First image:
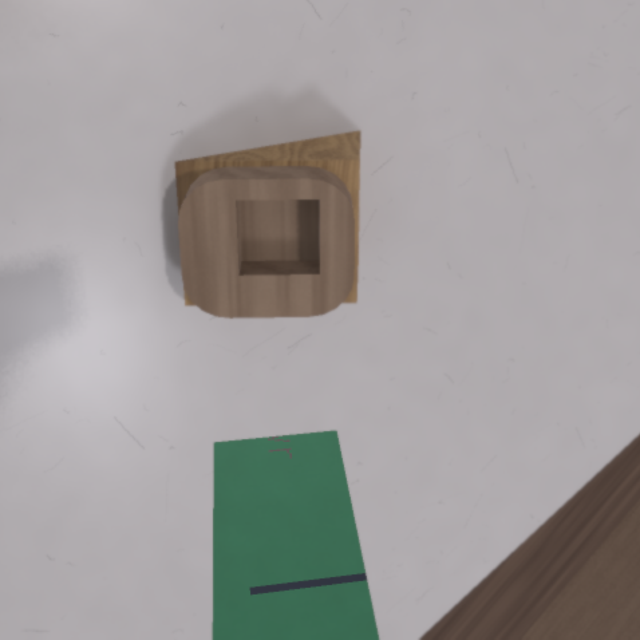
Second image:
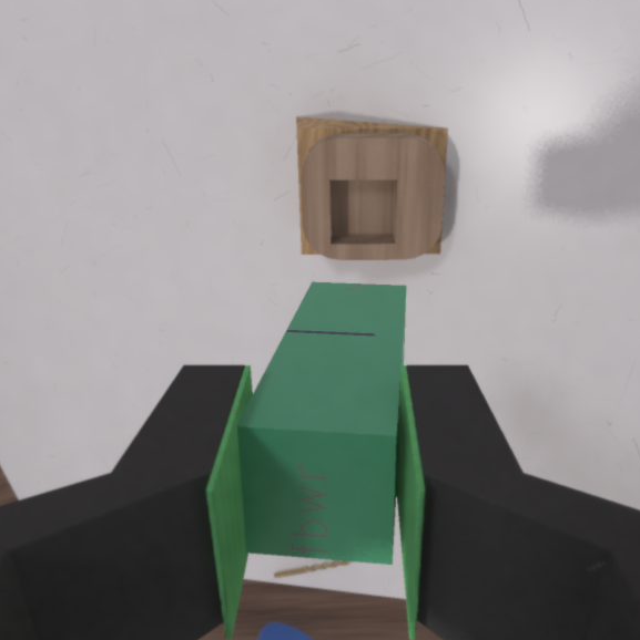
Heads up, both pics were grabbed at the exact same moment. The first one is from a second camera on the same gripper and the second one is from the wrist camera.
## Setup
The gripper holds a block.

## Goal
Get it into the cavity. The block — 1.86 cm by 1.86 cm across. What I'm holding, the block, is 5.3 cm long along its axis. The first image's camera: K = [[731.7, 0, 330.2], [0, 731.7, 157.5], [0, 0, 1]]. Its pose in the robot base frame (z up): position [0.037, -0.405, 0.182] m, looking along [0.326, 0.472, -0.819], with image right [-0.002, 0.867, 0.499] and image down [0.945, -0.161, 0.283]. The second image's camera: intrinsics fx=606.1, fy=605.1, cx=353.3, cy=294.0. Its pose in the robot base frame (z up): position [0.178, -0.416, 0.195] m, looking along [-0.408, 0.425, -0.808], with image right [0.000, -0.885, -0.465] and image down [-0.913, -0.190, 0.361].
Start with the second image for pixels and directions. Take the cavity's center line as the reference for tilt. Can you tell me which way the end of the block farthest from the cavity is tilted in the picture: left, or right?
Left

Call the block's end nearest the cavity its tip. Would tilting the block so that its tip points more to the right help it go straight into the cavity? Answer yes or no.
no

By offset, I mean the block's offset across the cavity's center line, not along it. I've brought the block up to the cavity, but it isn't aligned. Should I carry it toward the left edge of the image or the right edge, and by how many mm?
The right edge, 2.5 mm

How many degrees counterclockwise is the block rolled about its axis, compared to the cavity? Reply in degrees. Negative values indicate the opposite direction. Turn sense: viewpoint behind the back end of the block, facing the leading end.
0

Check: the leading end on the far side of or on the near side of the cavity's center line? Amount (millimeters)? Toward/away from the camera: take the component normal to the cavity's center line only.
near side, 1.5 mm

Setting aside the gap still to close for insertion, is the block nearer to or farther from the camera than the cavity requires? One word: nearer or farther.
nearer

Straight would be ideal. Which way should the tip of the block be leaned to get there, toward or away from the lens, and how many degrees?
Toward the lens, 4°
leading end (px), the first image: (277, 481)
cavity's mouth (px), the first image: (278, 238)
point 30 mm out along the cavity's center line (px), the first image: (274, 294)
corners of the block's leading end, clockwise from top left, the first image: (213, 442), (336, 429), (335, 518), (219, 531)
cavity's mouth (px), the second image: (363, 212)
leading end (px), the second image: (358, 327)
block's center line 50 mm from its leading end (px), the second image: (319, 484)
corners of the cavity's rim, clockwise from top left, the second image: (329, 179), (397, 179), (395, 243), (330, 243)
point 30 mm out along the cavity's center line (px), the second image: (365, 242)
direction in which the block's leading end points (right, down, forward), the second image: [0.10, -0.34, 0.94]
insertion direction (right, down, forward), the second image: [0.00, -0.41, 0.91]
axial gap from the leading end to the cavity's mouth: 85.7 mm
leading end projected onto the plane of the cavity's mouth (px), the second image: (355, 208)
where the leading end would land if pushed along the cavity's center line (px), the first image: (288, 242)
